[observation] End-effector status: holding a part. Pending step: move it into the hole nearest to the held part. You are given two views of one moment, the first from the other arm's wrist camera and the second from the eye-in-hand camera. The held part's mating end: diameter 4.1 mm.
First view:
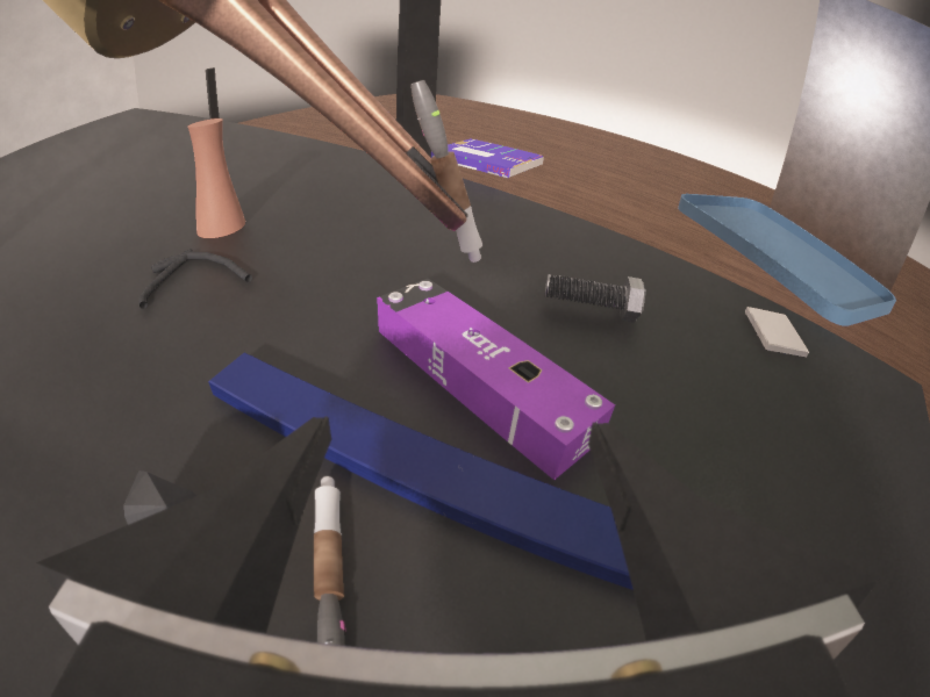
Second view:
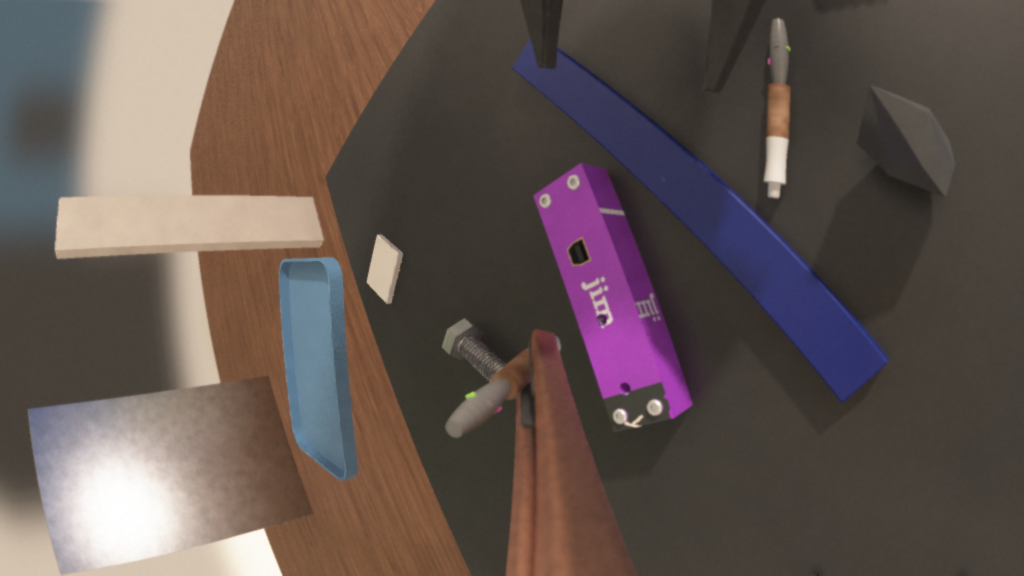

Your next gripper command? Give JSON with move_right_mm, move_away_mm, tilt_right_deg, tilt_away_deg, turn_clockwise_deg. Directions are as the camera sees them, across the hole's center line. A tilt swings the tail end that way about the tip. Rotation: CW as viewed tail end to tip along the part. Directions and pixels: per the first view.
{"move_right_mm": 1.7, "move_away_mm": -3.0, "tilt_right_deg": 20, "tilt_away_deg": 0, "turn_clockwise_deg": 0}

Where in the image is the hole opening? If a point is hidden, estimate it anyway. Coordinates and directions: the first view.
[474, 332]

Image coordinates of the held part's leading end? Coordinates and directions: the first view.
[475, 259]

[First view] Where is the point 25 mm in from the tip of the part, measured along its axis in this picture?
[454, 193]

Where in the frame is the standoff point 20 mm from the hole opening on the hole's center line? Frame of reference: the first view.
[478, 286]

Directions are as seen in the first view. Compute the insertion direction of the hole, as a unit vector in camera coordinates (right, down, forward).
[-0.06, 0.78, 0.62]

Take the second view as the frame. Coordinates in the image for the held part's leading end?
[554, 340]

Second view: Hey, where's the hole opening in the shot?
[601, 319]

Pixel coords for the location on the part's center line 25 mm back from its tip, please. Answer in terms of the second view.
[523, 368]

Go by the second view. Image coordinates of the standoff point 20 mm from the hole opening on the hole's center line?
[569, 326]

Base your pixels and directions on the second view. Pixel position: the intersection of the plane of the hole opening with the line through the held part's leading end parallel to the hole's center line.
[602, 329]

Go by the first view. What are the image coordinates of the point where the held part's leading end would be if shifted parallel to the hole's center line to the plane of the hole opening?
[469, 327]
